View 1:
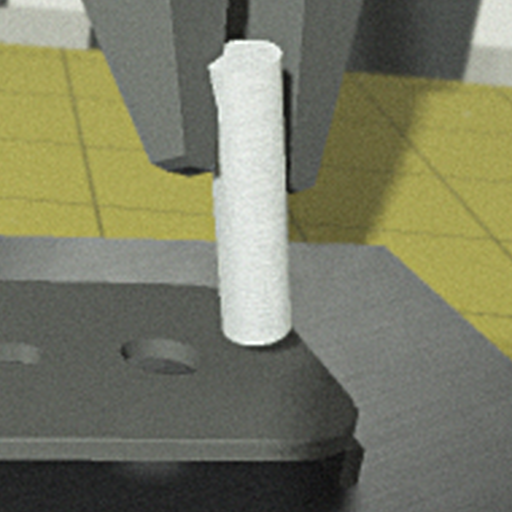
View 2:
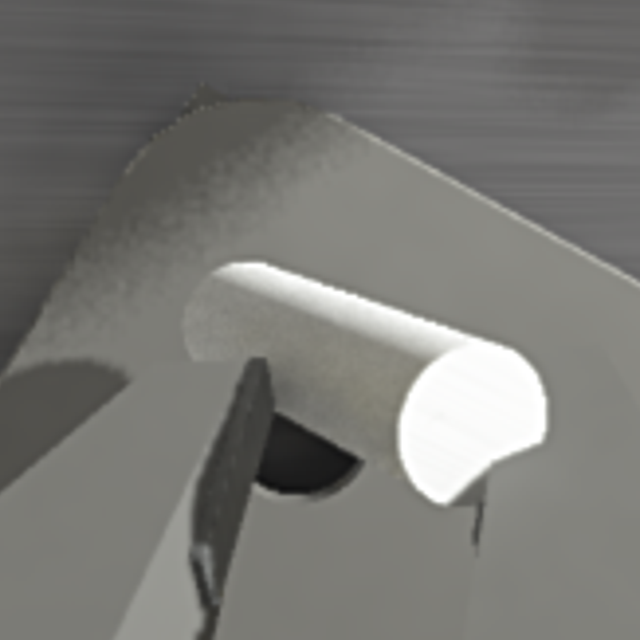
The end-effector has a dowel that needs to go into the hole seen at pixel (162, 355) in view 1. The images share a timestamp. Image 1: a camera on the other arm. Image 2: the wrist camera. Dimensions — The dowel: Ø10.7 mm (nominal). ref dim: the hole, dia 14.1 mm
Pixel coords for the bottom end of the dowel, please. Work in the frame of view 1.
(256, 325)

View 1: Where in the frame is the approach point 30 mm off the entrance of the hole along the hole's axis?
(190, 184)

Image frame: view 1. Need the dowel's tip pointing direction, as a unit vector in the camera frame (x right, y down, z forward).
[0.17, 0.82, 0.55]

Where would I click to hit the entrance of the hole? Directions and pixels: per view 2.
(303, 433)

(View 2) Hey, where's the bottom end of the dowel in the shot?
(241, 320)

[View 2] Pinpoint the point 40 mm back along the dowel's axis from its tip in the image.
(430, 405)

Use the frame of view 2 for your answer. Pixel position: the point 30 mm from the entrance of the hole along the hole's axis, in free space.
(328, 516)

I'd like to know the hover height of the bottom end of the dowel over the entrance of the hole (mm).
9.5 mm

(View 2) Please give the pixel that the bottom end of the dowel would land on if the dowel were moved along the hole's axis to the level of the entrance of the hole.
(238, 305)

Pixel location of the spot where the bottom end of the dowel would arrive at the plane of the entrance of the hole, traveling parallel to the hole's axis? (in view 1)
(246, 378)

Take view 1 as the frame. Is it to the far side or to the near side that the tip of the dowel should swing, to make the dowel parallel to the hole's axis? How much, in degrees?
near side, 13°

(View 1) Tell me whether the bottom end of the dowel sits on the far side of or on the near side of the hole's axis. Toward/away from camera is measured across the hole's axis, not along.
near side

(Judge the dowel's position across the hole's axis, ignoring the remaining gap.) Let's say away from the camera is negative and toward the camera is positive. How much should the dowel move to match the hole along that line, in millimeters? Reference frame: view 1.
-3.3 mm

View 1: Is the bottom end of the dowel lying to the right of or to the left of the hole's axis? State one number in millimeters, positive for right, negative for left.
13.9

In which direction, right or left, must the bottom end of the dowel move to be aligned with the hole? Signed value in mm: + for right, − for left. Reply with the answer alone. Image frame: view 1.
-13.9

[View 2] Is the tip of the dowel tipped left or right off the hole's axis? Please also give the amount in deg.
left, 17°

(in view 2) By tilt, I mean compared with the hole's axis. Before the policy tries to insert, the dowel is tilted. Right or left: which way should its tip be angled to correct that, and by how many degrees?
Right, 17 degrees
